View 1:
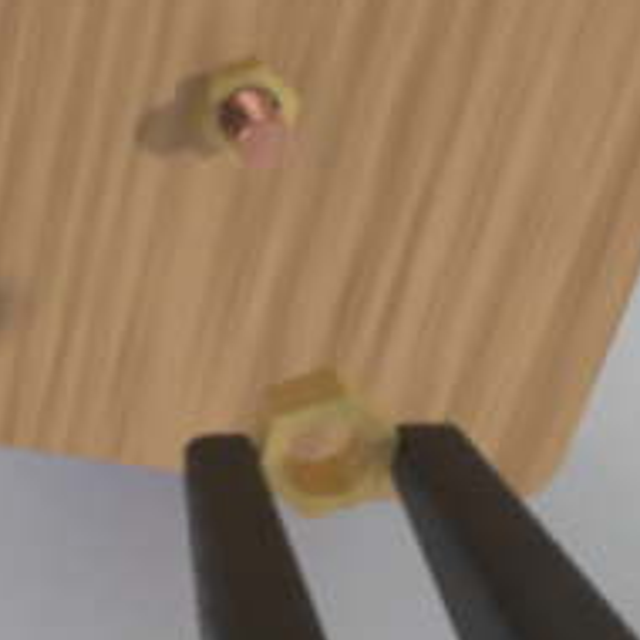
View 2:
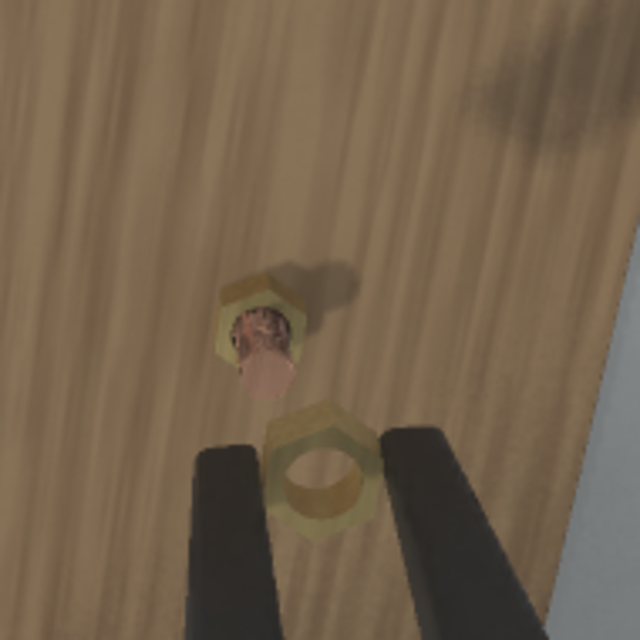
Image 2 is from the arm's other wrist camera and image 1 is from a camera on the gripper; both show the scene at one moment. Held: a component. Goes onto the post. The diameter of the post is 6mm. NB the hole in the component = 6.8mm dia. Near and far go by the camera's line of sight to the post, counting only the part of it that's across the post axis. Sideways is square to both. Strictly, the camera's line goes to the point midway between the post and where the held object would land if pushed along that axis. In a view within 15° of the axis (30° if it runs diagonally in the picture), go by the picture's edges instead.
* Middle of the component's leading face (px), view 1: (313, 424)
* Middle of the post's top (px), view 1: (267, 146)
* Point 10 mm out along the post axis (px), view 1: (286, 181)
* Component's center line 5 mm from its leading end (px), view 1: (327, 458)
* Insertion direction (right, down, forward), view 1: [-0.04, -0.43, 0.90]
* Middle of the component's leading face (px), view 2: (317, 453)
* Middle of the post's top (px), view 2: (267, 376)
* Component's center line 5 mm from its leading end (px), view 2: (323, 483)
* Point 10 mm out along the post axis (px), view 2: (274, 421)
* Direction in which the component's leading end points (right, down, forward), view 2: [-0.10, -0.32, 0.94]
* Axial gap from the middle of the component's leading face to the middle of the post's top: 3.59 cm
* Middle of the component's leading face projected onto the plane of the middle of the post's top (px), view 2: (284, 282)
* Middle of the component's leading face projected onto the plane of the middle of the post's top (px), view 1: (240, 246)
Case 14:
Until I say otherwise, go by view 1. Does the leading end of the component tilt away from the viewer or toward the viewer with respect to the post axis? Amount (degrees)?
0°
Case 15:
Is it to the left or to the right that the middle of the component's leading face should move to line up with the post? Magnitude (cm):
Right, 0.67 cm
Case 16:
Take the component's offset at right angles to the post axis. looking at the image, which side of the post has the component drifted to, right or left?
left
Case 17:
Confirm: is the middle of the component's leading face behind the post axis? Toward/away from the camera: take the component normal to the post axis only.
Yes
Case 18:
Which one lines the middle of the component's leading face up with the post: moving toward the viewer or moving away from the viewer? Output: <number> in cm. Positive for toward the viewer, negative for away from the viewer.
0.86
